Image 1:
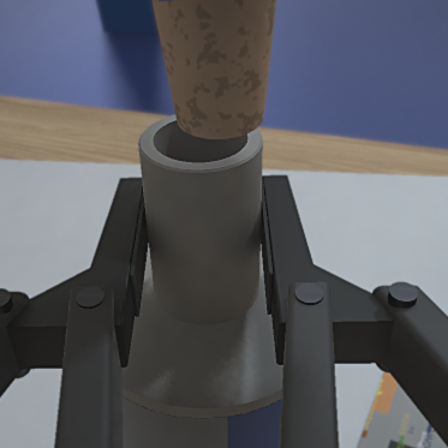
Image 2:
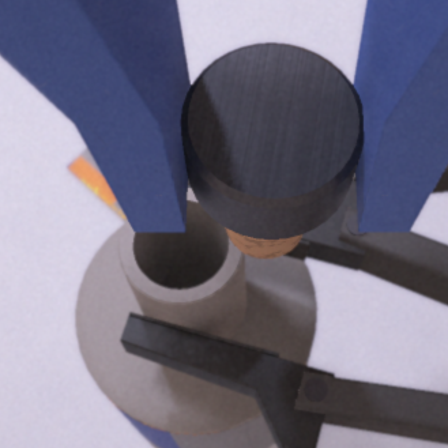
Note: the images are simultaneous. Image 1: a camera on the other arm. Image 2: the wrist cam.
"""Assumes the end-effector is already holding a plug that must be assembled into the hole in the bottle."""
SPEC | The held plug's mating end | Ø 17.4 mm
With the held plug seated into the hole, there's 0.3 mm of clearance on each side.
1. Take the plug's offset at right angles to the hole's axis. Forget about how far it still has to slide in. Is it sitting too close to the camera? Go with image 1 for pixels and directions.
Yes
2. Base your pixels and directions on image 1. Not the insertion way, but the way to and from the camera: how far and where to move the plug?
15.2 mm farther from the camera
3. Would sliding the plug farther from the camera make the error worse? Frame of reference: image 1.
No
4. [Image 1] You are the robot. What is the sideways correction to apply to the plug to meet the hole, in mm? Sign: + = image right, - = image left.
-3.5 mm
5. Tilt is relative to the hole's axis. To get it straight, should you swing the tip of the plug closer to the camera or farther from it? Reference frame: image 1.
closer
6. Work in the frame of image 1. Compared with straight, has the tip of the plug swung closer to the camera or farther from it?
farther
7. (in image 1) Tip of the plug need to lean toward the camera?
Yes
